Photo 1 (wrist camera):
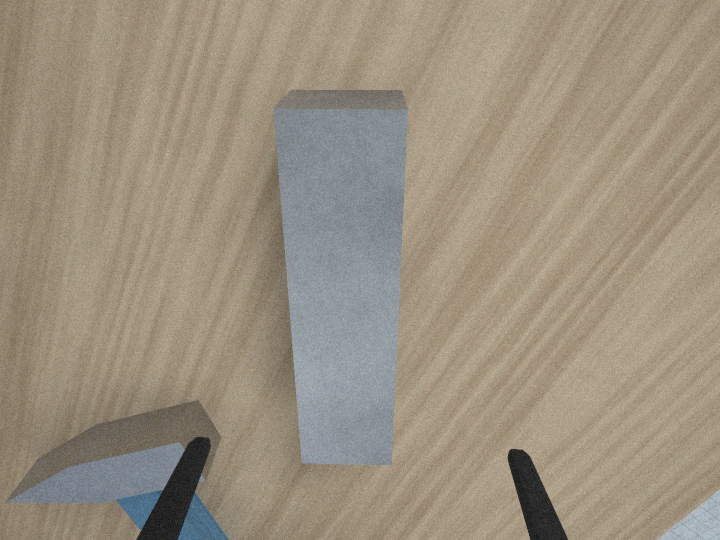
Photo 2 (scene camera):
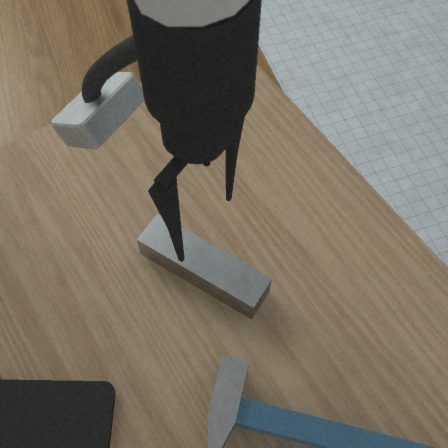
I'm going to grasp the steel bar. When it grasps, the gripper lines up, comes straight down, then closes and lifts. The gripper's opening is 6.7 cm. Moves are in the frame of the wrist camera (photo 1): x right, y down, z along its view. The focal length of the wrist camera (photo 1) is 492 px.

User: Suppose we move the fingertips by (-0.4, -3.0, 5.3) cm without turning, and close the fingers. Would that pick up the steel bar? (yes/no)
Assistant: yes

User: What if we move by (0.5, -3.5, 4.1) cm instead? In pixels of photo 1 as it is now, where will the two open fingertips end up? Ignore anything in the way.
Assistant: (267, 283) and (484, 291)

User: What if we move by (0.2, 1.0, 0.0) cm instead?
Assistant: (219, 487) and (517, 499)

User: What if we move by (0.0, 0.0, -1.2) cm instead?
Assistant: (192, 463) and (525, 476)

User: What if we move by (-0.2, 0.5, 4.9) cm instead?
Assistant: (250, 406) and (456, 414)
